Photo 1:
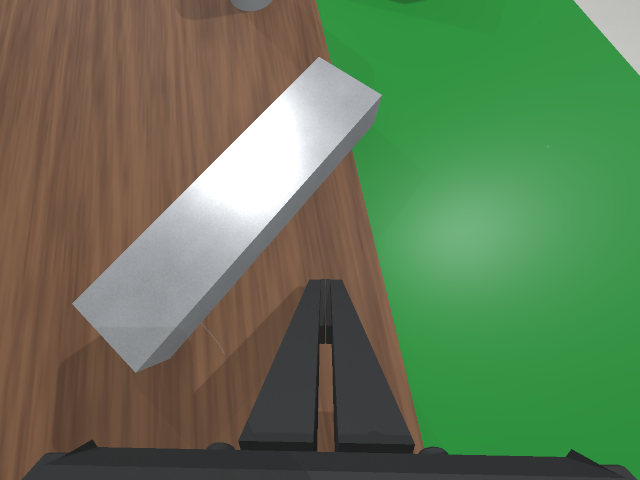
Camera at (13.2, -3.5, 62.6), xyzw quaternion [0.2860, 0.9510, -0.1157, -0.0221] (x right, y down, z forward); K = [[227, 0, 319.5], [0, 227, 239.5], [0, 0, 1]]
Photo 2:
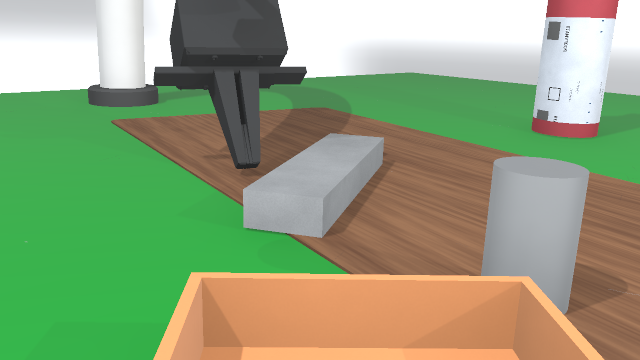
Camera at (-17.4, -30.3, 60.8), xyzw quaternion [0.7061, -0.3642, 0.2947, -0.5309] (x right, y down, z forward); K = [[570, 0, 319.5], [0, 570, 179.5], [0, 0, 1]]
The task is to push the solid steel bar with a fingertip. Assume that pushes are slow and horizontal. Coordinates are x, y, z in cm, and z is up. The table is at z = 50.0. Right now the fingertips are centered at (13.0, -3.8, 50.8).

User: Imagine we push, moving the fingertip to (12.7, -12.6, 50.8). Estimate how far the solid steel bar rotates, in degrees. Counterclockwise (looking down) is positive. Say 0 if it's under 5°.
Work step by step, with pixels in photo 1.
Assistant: The push goes from (325, 286) to (247, 156).
In photo 1, it goes mostly up.
The center of mass is at (249, 198).
The push's line passes right of the center of mass.
Pushing up, right of the center of mass, turns it counterclockwise.
Answer: 26

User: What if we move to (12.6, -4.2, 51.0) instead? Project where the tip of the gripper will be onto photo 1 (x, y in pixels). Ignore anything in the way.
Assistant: (327, 275)

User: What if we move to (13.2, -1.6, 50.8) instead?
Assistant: (345, 327)

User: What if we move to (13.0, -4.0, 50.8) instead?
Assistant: (322, 282)
